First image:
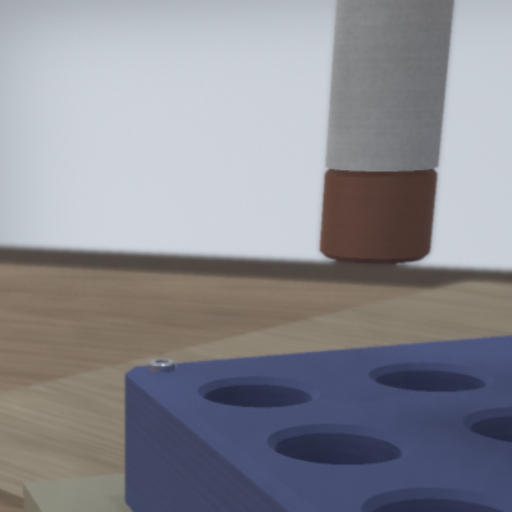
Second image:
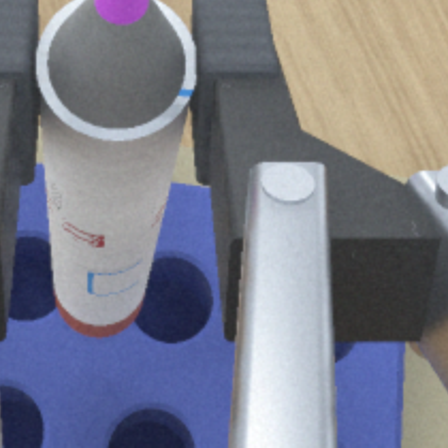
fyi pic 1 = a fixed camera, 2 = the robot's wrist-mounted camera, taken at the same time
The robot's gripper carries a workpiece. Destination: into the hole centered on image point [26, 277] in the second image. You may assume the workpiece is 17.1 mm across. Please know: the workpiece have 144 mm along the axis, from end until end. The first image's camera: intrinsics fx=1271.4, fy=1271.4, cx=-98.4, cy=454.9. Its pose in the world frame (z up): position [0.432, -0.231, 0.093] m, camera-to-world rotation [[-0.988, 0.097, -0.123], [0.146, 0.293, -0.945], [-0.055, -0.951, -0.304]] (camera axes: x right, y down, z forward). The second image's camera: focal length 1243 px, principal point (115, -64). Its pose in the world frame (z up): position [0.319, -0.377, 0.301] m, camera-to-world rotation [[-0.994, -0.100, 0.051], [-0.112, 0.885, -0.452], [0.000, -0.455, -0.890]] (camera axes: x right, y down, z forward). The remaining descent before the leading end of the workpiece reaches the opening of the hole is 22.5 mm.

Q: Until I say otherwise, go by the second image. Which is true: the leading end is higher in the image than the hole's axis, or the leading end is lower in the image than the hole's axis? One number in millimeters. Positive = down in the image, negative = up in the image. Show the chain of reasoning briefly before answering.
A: Leading end at (99, 292), hole at (26, 277)
Gap along the axis ≈ 22.5 mm
Pushed straight in, it lands at (100, 314)
Its miss has a component of 37.3 px down in the image
Scale that way ≈ 4.85 px/mm
Offset = 37.3 / 4.85 = 7.7 mm
=> +7.7

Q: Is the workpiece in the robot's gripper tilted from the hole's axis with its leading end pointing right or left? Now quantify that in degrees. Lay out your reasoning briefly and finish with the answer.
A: Leading end at (99, 292)
50 mm back along its center line: (103, 229)
If it were straight, that would be at (95, 229)
The difference has a component of 8.6 px right
At about 6.36 px/mm, that's 8.6 / 6.36 = 1.4 mm
Its rear end leans asin(1.4 / 50) = 2° that way, so its leading end points left
=> left, 2 degrees

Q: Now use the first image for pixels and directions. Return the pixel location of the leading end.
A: (373, 257)

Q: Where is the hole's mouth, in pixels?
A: (257, 391)

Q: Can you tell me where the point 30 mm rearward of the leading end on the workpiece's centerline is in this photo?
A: (389, 63)

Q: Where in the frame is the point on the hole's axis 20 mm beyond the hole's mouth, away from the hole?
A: (261, 274)

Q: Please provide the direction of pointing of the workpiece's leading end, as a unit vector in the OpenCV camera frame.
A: [0.03, 0.95, 0.30]

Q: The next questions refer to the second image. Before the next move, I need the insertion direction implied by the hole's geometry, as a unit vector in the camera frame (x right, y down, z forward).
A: [0.00, 0.46, 0.89]

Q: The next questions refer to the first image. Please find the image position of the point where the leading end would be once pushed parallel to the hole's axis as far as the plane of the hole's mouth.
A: (365, 391)
